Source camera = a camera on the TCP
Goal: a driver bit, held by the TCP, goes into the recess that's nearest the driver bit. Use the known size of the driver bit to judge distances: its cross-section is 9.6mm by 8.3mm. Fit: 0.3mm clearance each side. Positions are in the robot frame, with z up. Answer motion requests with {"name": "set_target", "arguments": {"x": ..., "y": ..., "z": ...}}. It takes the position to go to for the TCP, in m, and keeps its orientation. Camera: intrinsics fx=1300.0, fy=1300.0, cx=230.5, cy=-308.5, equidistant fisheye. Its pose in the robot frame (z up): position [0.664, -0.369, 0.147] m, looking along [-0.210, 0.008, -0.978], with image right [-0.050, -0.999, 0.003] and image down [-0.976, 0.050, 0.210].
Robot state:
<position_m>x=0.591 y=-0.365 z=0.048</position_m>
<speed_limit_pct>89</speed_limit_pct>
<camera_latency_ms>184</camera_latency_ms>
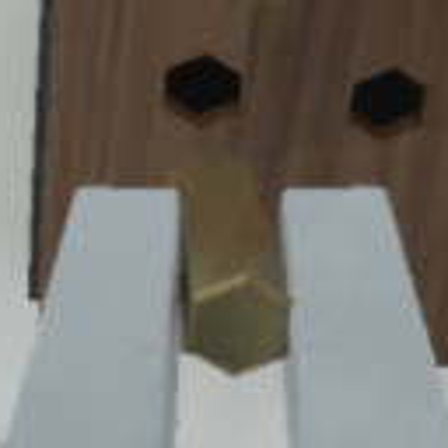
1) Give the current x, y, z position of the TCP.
x=0.591 y=-0.365 z=0.048
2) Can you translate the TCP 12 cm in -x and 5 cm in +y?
{"name": "set_target", "arguments": {"x": 0.471, "y": -0.315, "z": 0.048}}
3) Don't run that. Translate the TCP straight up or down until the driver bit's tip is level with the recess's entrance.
{"name": "set_target", "arguments": {"x": 0.591, "y": -0.365, "z": 0.037}}
